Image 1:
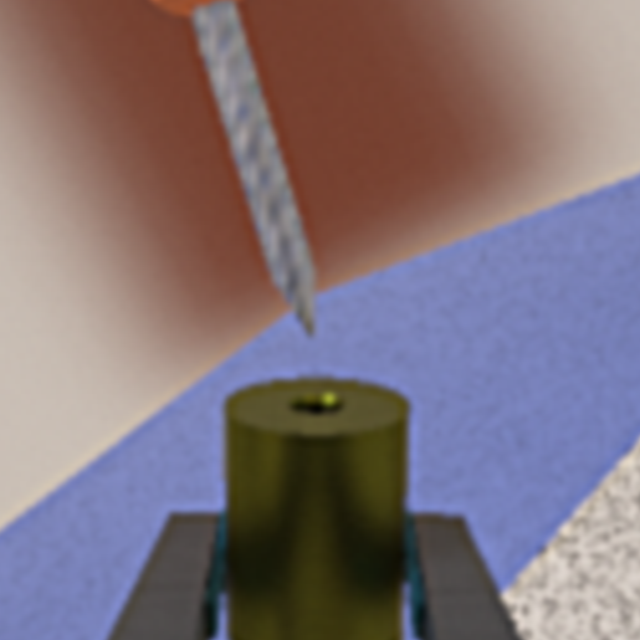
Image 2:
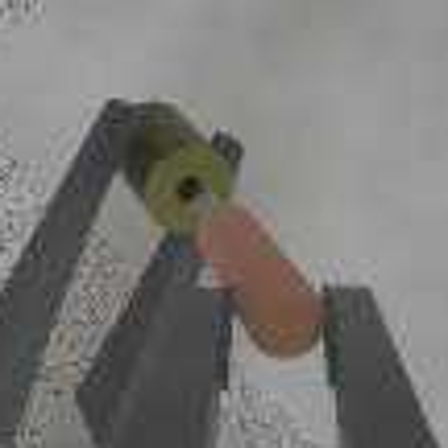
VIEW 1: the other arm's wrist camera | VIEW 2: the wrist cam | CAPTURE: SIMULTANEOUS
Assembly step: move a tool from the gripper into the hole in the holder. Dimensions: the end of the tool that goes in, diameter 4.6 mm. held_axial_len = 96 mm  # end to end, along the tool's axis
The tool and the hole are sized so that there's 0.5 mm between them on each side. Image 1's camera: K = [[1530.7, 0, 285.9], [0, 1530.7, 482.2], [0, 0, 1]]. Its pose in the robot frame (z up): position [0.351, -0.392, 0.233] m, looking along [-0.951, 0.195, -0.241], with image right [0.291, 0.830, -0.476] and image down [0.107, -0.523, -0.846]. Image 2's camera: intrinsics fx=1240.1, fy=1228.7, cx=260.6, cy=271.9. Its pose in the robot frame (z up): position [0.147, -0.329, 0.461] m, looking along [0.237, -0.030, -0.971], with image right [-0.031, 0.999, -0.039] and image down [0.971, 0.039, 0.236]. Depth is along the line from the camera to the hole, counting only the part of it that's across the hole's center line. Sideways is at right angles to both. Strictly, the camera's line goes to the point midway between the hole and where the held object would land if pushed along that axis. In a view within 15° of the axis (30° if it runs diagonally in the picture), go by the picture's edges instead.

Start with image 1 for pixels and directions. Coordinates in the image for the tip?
[311, 334]

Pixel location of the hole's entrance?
[316, 404]

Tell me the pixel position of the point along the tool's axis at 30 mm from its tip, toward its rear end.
[227, 59]

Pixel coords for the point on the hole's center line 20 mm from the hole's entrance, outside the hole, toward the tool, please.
[318, 220]

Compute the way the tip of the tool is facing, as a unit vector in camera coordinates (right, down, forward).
[0.29, 0.94, 0.20]

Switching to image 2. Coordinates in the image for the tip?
[202, 197]

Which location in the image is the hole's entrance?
[190, 190]

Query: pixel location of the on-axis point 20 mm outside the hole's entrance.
[223, 229]

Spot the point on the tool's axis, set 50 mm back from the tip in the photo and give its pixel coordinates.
[238, 249]

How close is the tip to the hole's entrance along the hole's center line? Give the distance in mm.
7.4 mm

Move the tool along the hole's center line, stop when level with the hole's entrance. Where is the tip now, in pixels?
[190, 183]

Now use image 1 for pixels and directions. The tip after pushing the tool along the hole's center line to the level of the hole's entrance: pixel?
[311, 399]

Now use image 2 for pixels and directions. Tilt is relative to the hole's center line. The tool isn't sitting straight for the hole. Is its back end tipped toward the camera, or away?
Toward

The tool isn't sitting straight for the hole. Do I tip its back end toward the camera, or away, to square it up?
Away

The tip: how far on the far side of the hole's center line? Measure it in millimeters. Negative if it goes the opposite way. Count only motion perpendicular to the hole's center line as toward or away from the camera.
-1.3

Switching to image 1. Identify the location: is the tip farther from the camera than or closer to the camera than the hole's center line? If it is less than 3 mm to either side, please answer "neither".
neither
